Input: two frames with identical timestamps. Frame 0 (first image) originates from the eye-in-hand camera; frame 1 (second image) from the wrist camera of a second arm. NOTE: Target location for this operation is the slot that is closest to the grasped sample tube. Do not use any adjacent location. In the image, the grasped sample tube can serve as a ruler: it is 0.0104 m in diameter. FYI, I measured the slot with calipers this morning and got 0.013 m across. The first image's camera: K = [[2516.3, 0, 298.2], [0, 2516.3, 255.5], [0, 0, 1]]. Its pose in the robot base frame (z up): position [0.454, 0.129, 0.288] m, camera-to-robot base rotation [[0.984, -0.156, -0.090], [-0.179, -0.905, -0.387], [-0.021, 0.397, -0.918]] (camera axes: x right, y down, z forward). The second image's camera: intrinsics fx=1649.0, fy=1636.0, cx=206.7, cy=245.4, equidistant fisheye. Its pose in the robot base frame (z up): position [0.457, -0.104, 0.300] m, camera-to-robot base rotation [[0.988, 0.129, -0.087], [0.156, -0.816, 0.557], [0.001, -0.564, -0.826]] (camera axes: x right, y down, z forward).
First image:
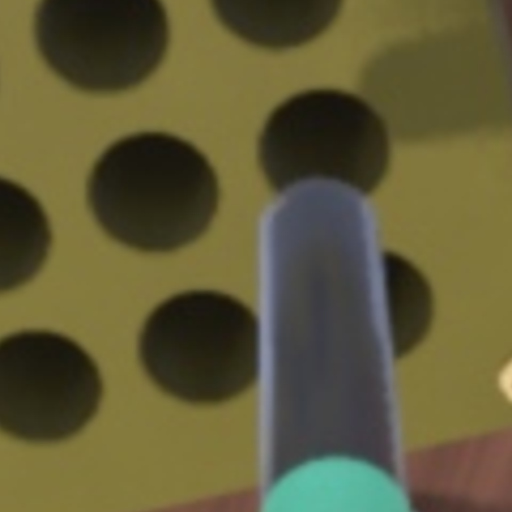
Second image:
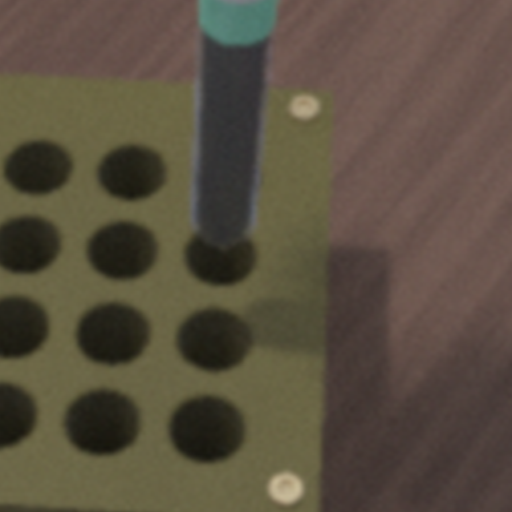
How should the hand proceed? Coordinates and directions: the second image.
Move the grasped sample tube 1.1 mm left and 4.1 mm closer to the camera. Then guide it straight in.
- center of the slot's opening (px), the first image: [324, 152]
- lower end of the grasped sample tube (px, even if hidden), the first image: [318, 228]
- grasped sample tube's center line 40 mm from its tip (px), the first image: [331, 449]
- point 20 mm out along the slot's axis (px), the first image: [322, 230]
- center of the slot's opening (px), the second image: [214, 338]
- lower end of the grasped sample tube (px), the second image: [222, 222]
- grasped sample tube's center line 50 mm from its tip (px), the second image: [236, 20]
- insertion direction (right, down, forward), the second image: [0.00, 0.56, 0.83]
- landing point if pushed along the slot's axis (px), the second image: [221, 319]
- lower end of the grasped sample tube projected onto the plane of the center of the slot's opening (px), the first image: [323, 112]
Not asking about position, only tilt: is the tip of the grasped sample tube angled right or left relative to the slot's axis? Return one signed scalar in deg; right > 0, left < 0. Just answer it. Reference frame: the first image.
-2
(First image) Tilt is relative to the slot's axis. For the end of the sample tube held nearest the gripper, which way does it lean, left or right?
right
